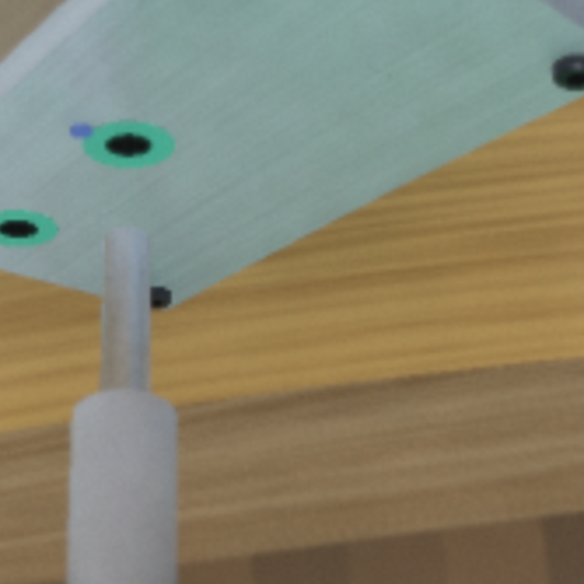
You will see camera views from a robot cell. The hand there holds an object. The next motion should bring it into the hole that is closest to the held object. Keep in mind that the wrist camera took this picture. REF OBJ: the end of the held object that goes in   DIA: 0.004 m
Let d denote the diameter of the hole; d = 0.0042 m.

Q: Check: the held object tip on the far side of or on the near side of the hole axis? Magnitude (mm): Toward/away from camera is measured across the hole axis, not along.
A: 0.0 mm

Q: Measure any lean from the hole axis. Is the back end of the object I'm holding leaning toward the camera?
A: Yes.

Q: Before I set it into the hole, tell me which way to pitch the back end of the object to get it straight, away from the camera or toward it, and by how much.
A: Away from the camera by 11°

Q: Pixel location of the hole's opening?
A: (128, 145)

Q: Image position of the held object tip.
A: (127, 236)

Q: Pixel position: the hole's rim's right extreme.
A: (152, 145)

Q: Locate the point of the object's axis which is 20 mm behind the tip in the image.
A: (124, 437)

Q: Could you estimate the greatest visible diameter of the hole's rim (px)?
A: 47

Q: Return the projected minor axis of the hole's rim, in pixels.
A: 24

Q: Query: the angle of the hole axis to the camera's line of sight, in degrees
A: 59

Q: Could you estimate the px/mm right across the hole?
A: 11.3

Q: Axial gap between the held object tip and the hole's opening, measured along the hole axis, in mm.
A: 9.3 mm

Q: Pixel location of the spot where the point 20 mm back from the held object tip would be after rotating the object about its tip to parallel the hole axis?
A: (125, 455)

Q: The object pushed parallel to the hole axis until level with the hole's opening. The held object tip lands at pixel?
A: (128, 145)
